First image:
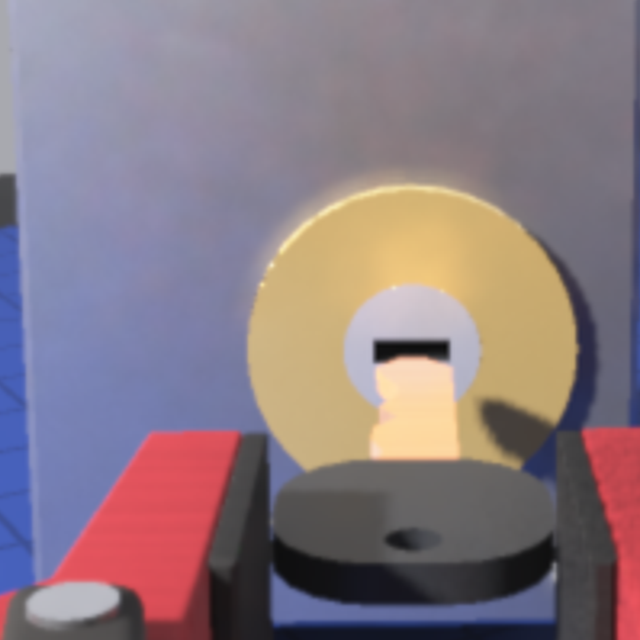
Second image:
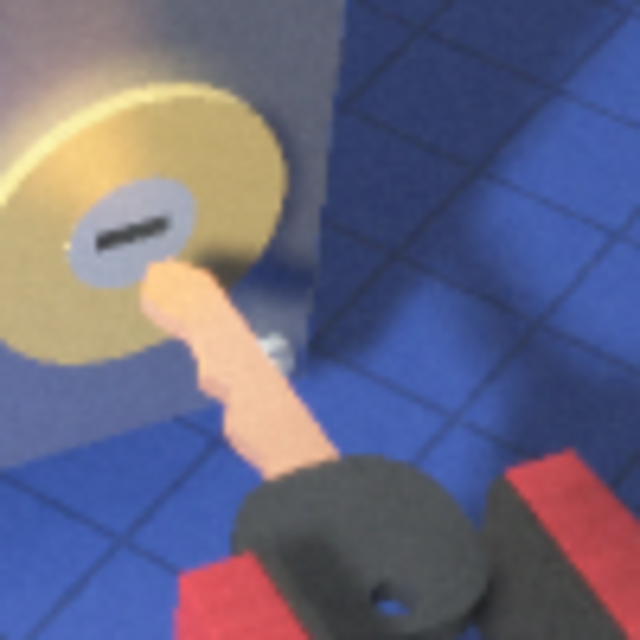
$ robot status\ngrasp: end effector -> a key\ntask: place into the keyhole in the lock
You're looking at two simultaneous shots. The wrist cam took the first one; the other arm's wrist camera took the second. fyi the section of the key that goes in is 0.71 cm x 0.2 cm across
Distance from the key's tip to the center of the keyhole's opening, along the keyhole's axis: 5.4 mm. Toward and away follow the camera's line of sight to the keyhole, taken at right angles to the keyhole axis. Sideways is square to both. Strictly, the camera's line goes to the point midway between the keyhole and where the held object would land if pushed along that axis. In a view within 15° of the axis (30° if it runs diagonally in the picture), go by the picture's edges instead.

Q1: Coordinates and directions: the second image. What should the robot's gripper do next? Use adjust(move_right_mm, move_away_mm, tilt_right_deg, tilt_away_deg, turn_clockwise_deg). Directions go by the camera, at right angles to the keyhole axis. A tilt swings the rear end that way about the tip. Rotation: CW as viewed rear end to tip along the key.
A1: adjust(0.0, -0.1, 0, 0, 0)
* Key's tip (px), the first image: (412, 368)
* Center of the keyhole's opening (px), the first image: (412, 351)
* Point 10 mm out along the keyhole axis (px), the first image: (412, 382)
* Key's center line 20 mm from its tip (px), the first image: (412, 441)
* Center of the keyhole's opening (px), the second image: (132, 233)
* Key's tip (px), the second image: (158, 270)
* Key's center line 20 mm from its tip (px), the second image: (259, 415)
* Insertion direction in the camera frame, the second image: [-0.39, -0.58, 0.71]
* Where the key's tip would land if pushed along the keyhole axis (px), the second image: (132, 233)
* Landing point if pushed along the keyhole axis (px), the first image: (412, 351)
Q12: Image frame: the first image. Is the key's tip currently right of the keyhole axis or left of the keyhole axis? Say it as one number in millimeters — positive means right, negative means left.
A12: 0.0
